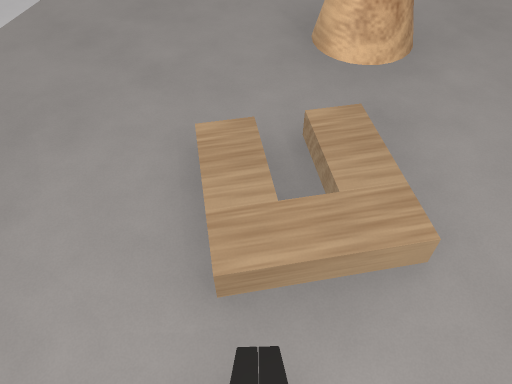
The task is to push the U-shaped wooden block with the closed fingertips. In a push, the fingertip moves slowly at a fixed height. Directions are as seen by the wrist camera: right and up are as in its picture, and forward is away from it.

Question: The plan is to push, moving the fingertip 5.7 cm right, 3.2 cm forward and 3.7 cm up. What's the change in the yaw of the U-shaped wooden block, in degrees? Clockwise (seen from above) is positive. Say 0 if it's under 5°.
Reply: -15

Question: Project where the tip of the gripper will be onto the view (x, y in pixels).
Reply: [406, 235]
